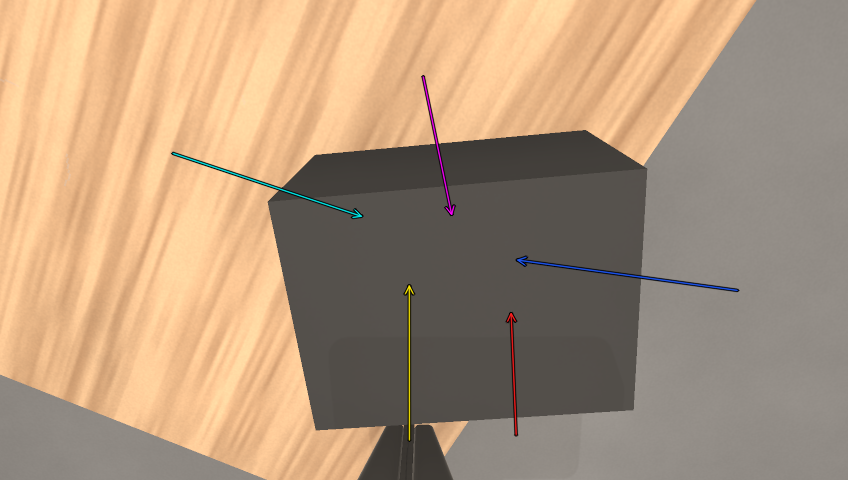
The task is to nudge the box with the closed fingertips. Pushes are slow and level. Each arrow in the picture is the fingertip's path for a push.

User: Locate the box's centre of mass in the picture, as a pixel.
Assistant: [459, 270]

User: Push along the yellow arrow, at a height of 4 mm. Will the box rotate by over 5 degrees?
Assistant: Yes
